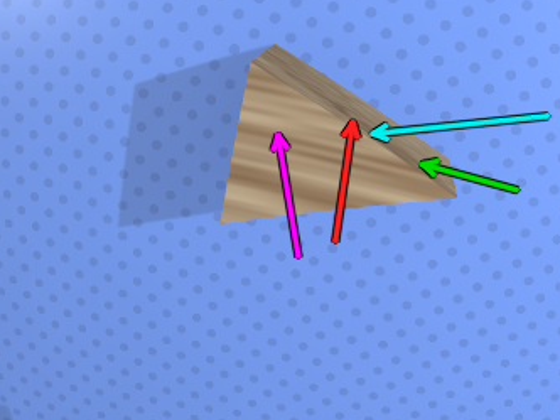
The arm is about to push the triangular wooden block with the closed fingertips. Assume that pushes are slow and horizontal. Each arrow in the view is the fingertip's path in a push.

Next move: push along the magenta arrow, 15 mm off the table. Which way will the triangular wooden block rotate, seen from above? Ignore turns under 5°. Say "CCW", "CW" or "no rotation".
CW
